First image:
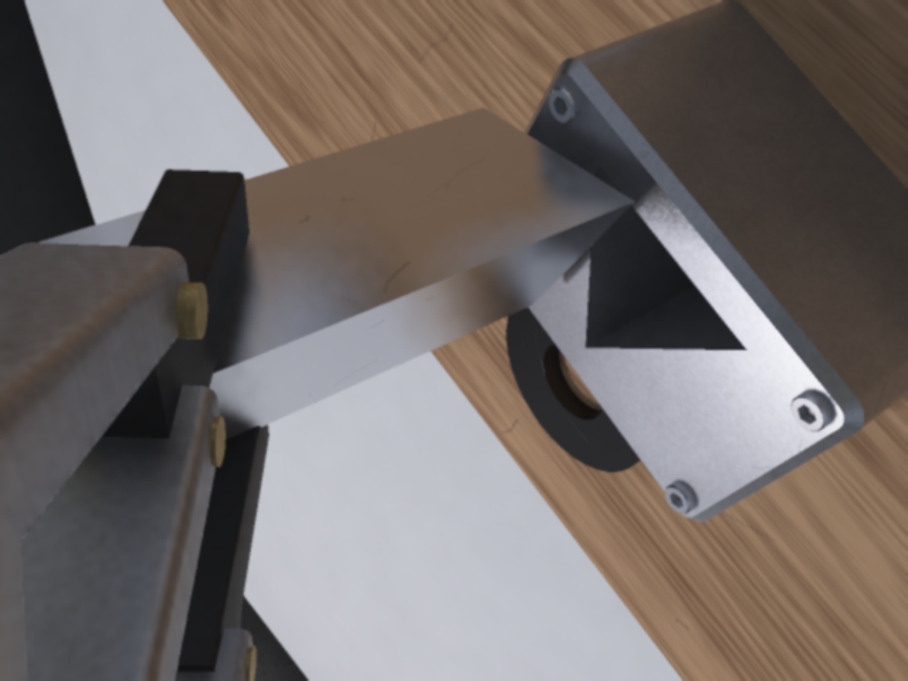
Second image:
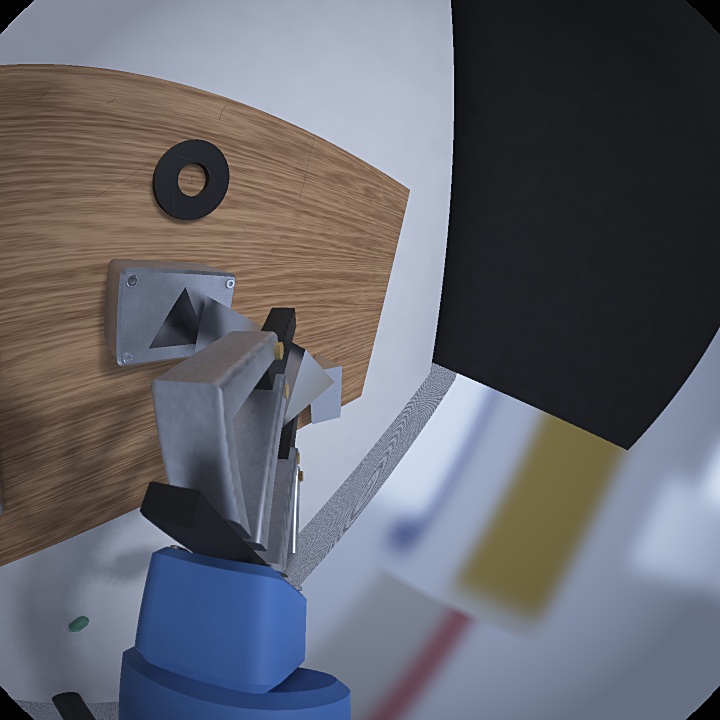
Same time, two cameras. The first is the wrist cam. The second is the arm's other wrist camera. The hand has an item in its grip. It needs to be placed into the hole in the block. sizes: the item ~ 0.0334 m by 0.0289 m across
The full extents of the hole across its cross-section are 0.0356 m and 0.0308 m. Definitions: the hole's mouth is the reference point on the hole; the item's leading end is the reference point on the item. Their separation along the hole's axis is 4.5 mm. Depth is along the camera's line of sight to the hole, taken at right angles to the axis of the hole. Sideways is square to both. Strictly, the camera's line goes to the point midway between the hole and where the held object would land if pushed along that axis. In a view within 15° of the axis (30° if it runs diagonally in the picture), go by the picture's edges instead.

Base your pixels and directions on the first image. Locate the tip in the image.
(546, 206)
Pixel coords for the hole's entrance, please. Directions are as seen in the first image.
(637, 287)
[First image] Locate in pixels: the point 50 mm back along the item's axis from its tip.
(258, 317)
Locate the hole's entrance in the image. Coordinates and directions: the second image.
(180, 326)
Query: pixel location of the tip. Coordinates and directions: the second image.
(214, 327)
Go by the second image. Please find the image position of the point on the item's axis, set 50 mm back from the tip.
(274, 366)
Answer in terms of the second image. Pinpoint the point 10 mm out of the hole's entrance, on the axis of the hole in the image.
(188, 332)
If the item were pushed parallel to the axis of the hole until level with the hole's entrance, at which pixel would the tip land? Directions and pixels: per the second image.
(210, 324)
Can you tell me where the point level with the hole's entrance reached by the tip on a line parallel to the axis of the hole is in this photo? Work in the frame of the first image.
(567, 197)
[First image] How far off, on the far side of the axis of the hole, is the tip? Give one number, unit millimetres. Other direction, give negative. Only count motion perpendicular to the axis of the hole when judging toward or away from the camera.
5.5
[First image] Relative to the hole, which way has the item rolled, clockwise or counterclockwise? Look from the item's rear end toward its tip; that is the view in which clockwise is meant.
counterclockwise
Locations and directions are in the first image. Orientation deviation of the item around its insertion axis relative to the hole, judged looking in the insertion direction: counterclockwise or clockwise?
counterclockwise
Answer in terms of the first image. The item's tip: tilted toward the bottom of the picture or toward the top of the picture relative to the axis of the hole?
down
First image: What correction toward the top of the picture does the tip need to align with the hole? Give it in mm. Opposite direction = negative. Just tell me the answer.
-17.5
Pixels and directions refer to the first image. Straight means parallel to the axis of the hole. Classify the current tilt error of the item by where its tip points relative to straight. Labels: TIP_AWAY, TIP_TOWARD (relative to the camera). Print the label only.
TIP_AWAY
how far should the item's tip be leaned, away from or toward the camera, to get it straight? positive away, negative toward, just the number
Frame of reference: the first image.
-2°
